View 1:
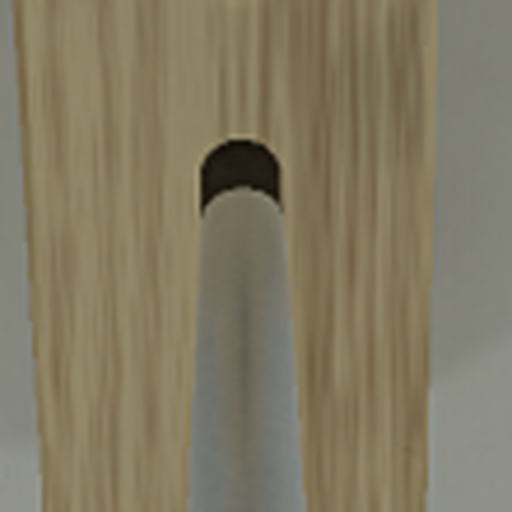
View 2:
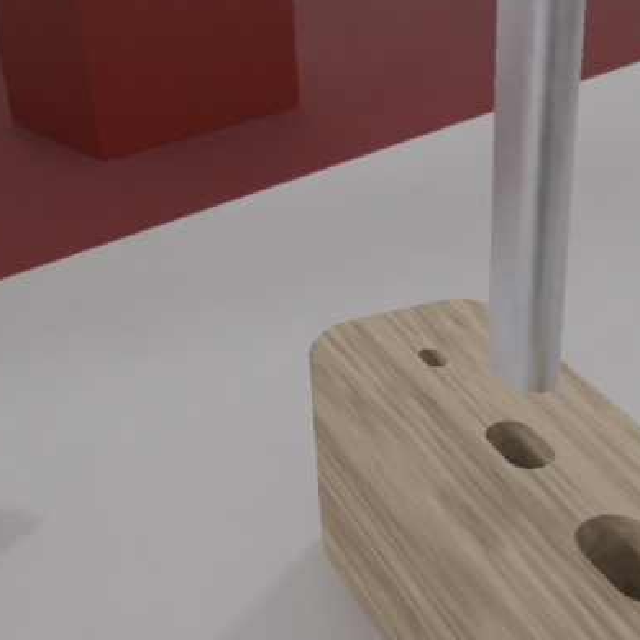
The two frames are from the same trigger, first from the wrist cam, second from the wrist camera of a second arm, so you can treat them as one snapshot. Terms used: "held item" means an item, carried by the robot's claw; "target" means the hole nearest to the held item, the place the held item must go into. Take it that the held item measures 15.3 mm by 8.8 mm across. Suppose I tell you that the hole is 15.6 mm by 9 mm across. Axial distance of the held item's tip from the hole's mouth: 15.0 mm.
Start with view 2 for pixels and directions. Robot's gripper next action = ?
It's lined up and straight, so push it straight in.
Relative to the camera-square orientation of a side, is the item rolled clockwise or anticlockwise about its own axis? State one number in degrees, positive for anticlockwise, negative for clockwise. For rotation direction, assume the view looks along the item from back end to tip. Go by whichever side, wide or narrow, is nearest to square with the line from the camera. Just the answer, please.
31.9
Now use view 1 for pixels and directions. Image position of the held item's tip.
(243, 258)
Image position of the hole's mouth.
(241, 206)
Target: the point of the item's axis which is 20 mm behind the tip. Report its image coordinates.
(244, 341)
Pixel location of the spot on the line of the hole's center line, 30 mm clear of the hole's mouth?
(243, 318)
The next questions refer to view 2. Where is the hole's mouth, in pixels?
(519, 444)
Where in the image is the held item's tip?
(522, 370)
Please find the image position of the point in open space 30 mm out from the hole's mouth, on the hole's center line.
(526, 290)
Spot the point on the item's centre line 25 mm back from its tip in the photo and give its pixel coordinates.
(529, 232)
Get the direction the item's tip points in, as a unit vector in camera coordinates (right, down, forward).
[-0.04, 0.86, 0.51]
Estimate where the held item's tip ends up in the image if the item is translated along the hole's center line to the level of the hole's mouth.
(519, 444)
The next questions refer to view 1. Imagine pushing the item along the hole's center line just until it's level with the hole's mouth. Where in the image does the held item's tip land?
(242, 206)
